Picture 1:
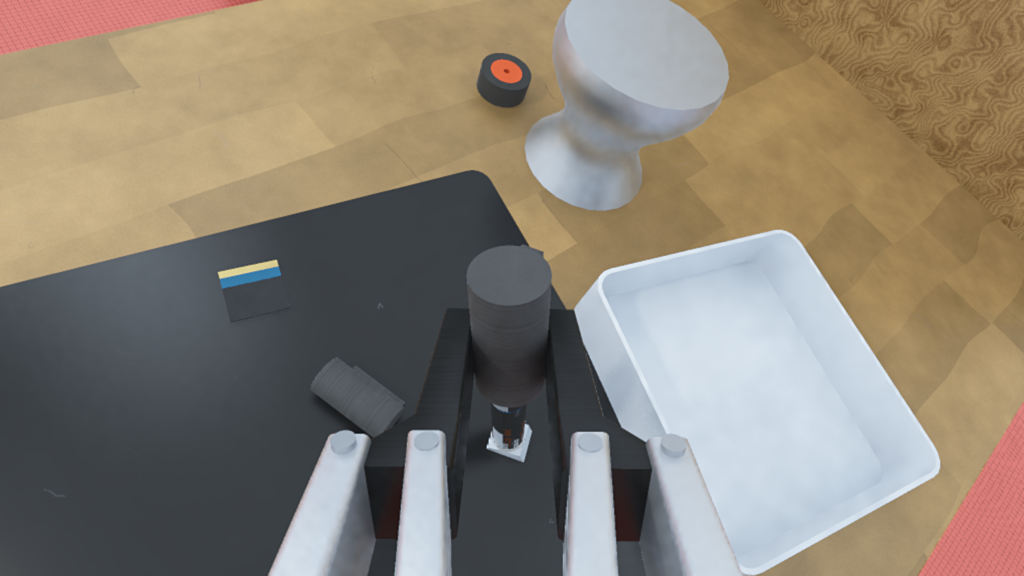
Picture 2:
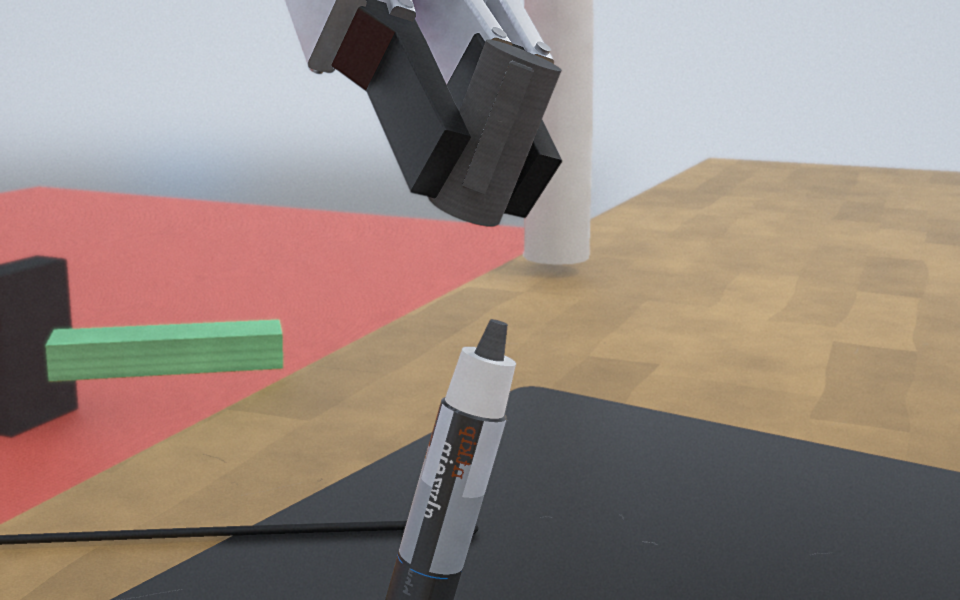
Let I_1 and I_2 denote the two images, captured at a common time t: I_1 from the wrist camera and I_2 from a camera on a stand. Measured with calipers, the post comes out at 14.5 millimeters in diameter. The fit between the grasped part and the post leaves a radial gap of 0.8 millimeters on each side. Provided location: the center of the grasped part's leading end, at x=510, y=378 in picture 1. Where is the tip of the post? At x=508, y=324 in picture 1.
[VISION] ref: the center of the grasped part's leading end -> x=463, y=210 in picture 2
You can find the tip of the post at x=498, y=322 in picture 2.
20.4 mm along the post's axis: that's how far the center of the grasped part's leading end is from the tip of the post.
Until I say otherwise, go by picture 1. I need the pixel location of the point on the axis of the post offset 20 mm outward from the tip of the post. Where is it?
x=508, y=292
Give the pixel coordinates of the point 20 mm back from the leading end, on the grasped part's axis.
x=509, y=332
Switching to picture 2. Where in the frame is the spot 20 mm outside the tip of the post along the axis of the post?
x=522, y=239
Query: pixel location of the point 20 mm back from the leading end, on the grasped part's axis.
x=492, y=136
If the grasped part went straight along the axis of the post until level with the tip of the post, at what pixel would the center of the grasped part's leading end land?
x=441, y=287
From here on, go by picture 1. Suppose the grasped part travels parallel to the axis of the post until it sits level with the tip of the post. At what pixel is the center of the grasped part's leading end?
x=509, y=405
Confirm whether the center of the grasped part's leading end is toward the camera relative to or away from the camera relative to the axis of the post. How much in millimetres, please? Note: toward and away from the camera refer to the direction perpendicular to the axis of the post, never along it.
Toward, 28.8 mm
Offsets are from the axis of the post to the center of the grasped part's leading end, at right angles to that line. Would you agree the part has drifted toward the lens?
Yes
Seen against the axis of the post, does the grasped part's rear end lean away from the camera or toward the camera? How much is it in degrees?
Away, 11 degrees
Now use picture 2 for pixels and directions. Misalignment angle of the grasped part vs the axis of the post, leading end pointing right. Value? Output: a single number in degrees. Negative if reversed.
-6
